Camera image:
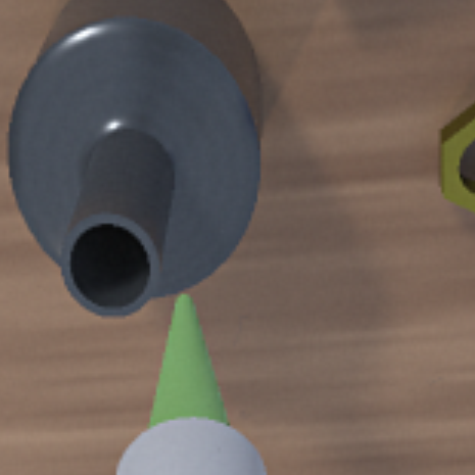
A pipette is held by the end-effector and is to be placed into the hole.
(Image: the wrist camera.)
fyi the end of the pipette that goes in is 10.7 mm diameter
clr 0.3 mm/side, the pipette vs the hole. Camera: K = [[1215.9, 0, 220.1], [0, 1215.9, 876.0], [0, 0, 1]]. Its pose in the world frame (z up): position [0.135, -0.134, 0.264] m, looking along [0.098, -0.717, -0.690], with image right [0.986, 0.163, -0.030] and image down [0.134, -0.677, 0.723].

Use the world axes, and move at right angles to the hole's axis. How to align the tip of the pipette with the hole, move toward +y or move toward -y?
-y
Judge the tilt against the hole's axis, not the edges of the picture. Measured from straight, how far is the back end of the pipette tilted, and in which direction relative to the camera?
3°, away from the camera
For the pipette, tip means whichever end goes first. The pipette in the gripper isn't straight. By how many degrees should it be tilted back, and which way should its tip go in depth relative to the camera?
3°, tip away from the camera
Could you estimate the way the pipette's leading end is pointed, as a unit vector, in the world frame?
[-0.08, 0.07, -0.99]
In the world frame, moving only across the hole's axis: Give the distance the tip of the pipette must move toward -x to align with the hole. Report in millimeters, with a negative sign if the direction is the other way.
11.0
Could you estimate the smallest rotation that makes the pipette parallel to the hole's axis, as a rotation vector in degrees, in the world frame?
[-4, -5, 0]
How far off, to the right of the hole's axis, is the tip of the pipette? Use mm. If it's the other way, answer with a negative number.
10.3
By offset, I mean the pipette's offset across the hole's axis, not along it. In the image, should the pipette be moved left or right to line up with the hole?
Left
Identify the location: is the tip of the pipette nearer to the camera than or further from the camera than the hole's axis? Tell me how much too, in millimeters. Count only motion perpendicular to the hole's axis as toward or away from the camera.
nearer, 9.3 mm
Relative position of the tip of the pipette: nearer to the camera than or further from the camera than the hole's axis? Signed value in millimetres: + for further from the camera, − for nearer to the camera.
-9.3
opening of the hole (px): (109, 267)
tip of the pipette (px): (184, 303)
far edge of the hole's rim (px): (103, 307)
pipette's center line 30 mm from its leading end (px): (189, 439)
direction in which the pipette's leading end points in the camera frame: [-0.04, -0.77, 0.63]
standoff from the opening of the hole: 29.6 mm
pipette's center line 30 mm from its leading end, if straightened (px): (169, 418)
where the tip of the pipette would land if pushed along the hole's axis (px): (195, 217)
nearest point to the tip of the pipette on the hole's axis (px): (87, 356)
